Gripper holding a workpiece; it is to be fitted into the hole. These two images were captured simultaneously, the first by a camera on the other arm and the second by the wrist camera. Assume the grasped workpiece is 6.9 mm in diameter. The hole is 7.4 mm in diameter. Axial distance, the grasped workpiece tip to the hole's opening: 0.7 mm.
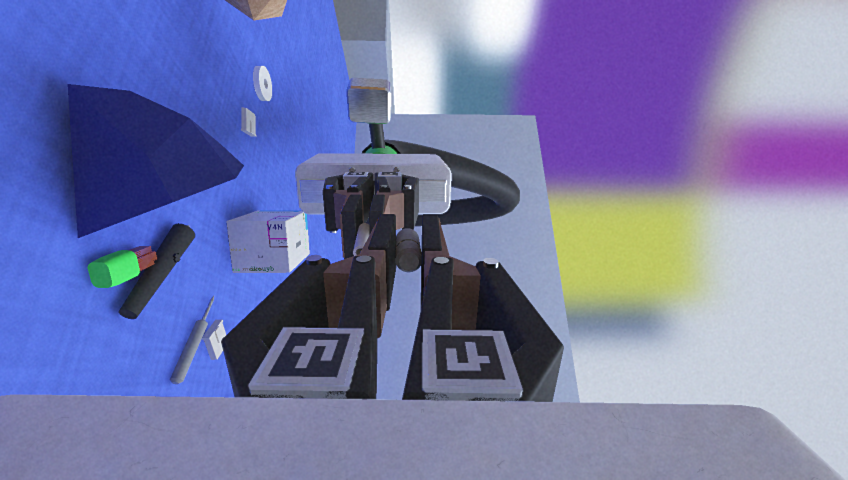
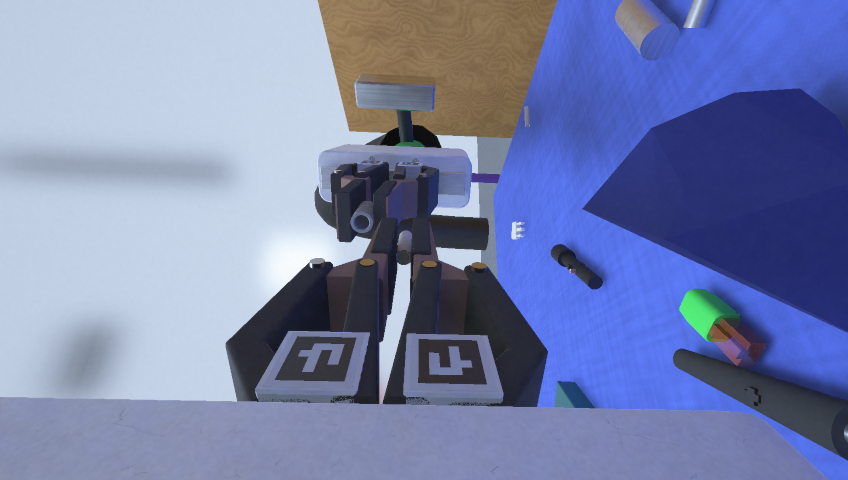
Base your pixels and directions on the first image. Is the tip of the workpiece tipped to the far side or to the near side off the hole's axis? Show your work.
Tip at (360, 252)
20 mm back along its center line: (363, 235)
If it were straight, that would be at (364, 236)
The difference has a component of 1.4 px to the near side
At about 1.78 px/mm, that's 1.4 / 1.78 = 0.8 mm
Its tail end leans asin(0.8 / 20) = 2° that way, so its tip points to the far side
So: far side
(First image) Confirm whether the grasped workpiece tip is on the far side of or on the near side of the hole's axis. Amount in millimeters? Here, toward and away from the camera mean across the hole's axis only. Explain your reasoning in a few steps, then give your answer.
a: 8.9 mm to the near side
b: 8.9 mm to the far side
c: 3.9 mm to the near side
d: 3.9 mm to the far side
The first image: tip at (360, 252), hole at (407, 239)
The second image: tip at (406, 237), hole at (361, 222)
Let g be the gap along the axis, d the offset away from the first image's camera, and s the offset to the right in the first image
s ≈ -21.2 mm
In the first image it looks -4.5 mm out along the axis: 0.38 g - 0.91 d - 0.16 s = -4.5
In the second image it looks -3.9 mm out along the axis: 0.34 g + 0.78 d + 0.52 s = -3.9
Solving: g = 0.5 mm, d = 8.9 mm
So: b
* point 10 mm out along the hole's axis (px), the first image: (406, 231)
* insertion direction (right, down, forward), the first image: [0.07, 0.38, -0.92]
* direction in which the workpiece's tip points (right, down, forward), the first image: [0.08, 0.42, -0.91]
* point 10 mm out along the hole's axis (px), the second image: (358, 228)
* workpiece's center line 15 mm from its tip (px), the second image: (405, 247)
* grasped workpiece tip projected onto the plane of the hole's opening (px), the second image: (406, 236)
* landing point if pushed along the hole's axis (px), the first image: (360, 253)
